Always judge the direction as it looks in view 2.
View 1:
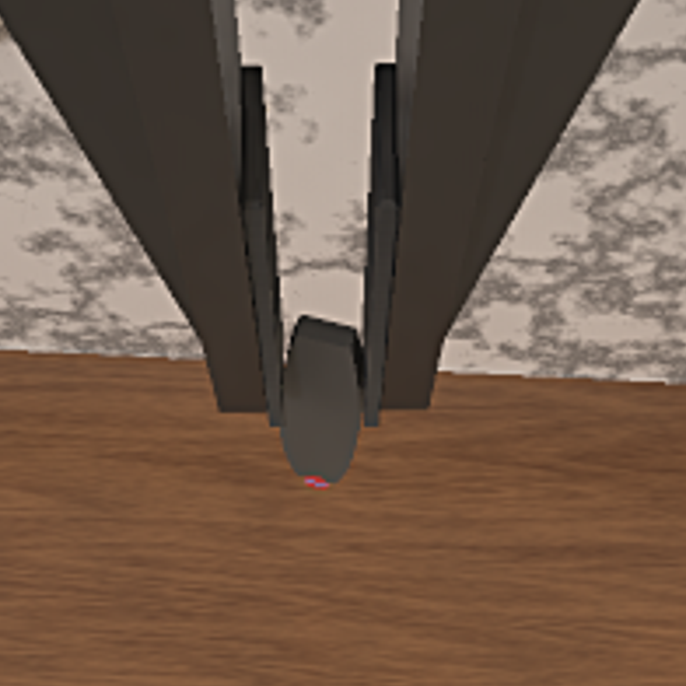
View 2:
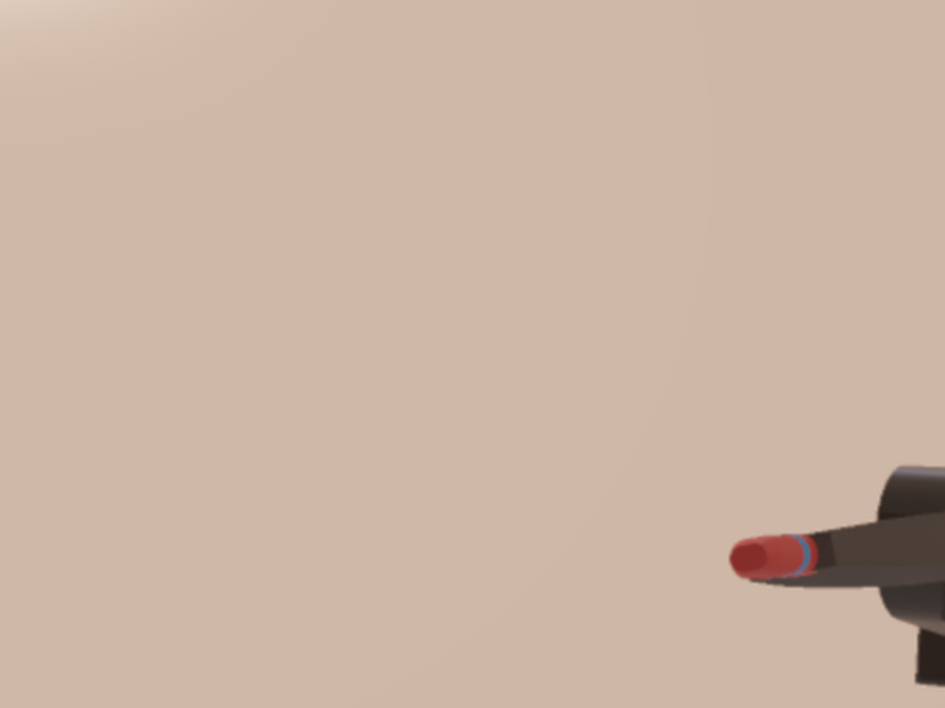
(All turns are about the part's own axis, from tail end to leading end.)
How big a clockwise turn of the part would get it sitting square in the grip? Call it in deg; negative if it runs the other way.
13
